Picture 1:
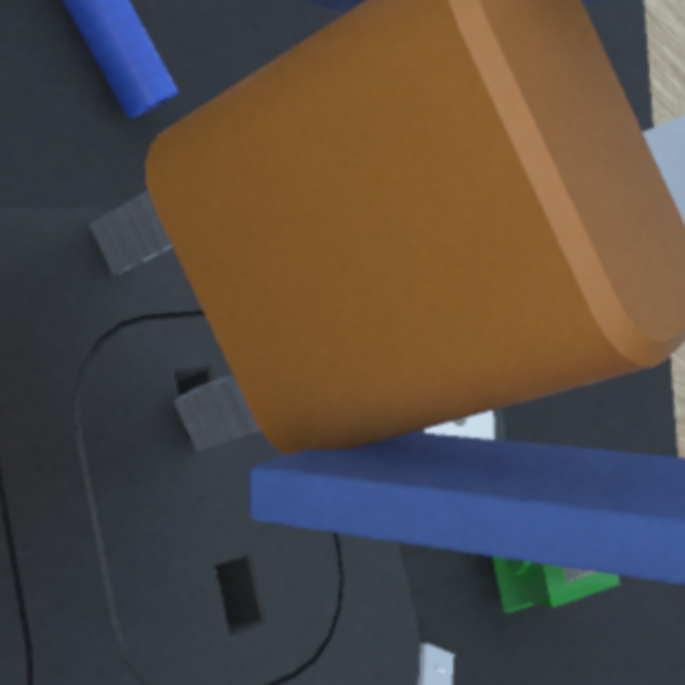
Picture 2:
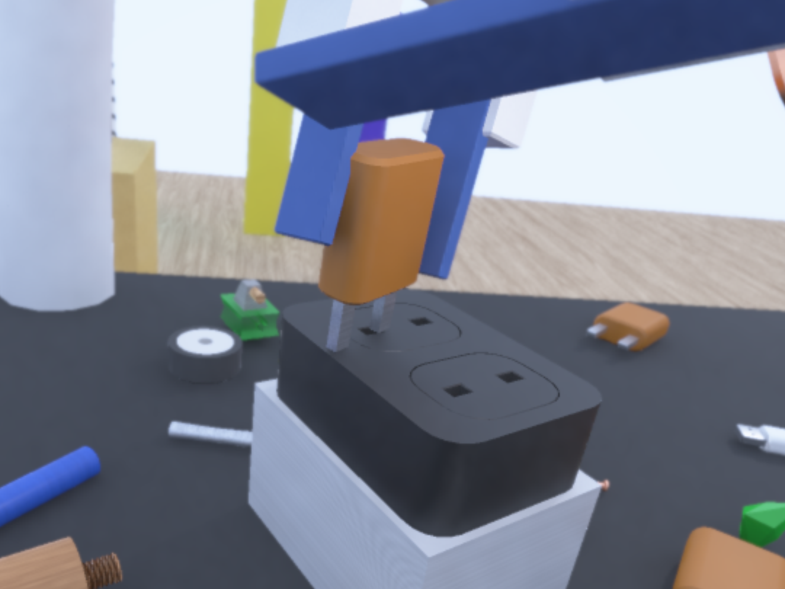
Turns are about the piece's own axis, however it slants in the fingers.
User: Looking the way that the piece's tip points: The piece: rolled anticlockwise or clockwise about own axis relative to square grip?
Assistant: Anticlockwise
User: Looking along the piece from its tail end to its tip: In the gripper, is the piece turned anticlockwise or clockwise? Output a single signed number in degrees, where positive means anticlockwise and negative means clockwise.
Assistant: 18
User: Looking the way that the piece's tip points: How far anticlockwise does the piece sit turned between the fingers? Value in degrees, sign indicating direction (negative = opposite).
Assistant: 18
